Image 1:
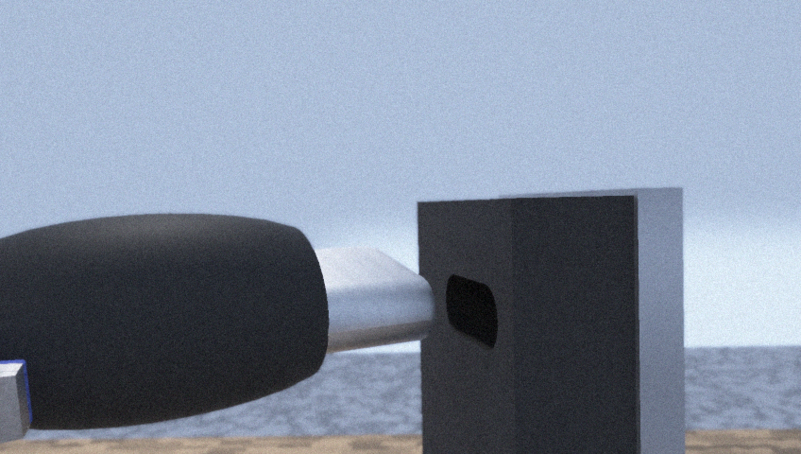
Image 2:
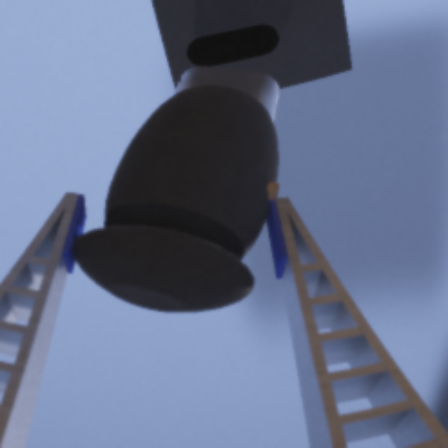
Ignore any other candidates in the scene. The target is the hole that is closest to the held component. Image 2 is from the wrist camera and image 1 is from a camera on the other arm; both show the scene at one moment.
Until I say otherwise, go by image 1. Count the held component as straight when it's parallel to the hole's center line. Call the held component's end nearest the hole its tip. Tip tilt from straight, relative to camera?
14° away from the camera.

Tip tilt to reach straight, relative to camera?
14° toward the camera.

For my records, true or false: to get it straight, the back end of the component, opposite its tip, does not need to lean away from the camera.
False

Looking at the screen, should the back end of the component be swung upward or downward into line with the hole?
upward

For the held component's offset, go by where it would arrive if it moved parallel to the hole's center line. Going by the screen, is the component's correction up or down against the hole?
The correction is down on the screen.

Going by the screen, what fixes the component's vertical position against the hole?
Bring it lower

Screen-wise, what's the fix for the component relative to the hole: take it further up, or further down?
Take it further down on the screen.

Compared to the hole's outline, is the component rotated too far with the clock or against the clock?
with

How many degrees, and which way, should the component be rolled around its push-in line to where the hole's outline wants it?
13° counterclockwise.

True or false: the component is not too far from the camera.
True
